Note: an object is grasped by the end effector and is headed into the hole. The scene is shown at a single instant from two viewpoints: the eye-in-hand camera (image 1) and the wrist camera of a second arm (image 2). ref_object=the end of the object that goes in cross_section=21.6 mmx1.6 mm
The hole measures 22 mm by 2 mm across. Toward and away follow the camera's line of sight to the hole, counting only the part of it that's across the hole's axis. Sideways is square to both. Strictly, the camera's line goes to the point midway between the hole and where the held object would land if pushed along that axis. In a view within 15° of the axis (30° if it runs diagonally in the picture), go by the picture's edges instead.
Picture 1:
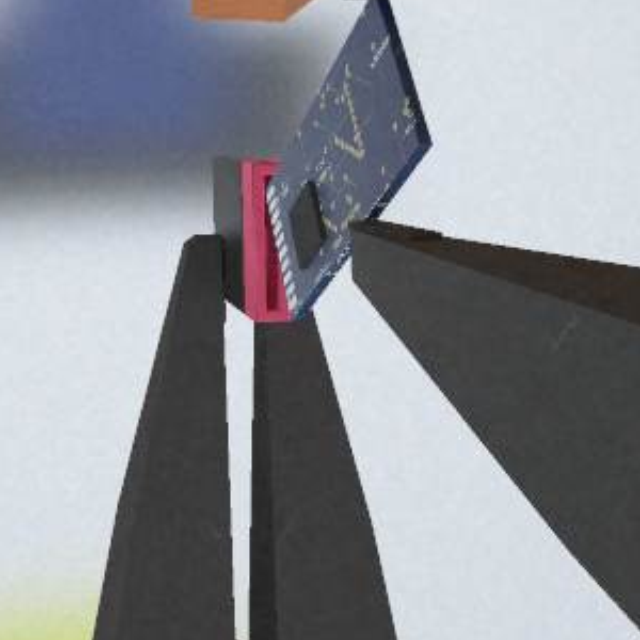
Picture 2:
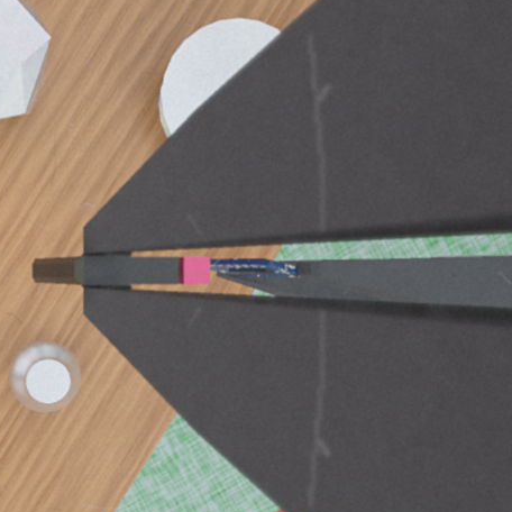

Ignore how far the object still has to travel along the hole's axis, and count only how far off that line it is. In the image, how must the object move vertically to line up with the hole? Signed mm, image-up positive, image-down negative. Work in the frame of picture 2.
-2.1 mm
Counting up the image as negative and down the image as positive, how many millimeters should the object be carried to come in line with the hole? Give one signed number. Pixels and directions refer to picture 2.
+2.1 mm
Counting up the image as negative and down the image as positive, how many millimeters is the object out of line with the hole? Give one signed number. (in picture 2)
-2.1 mm
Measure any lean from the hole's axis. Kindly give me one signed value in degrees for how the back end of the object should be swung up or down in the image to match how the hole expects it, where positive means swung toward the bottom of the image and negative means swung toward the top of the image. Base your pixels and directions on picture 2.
-3.9°
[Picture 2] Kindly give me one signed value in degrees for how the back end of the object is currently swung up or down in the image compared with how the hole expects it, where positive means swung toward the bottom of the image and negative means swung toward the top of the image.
+3.9°
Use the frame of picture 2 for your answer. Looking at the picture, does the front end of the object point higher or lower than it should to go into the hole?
higher
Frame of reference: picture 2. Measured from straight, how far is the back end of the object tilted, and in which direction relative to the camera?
32.6°, away from the camera
